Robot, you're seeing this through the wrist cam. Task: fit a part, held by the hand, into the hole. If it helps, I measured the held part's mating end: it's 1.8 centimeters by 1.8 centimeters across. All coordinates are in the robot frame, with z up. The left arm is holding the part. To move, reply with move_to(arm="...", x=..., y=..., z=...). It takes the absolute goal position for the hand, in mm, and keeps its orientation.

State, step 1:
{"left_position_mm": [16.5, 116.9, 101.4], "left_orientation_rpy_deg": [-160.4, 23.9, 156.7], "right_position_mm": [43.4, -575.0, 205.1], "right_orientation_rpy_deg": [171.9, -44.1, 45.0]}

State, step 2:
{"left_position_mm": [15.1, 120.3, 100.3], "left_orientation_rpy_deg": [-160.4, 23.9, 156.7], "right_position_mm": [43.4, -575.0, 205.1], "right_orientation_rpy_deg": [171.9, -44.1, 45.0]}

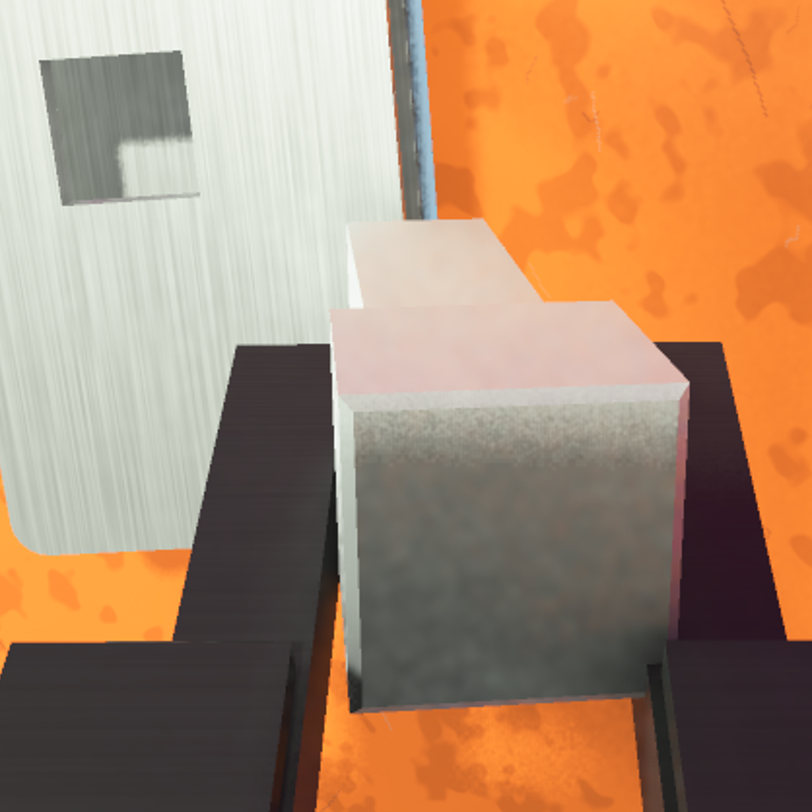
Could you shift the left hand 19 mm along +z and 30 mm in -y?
move_to(arm="left", x=15.1, y=90.3, z=119.3)
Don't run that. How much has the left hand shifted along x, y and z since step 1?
[-1.4, 3.4, -1.1]
